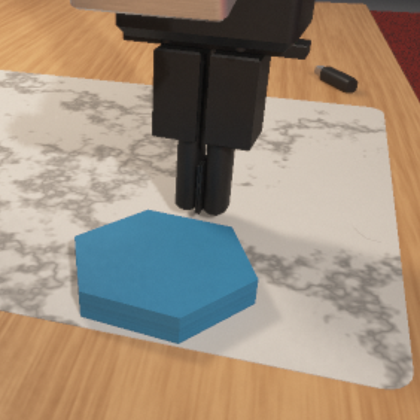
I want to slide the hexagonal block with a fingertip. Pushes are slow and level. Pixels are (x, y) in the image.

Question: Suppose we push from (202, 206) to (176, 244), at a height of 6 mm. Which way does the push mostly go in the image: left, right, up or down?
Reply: down

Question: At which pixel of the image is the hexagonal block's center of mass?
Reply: (161, 268)

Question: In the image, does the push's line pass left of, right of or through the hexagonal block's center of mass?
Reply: Through it

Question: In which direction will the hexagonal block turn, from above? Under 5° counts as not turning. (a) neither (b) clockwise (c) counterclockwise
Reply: a
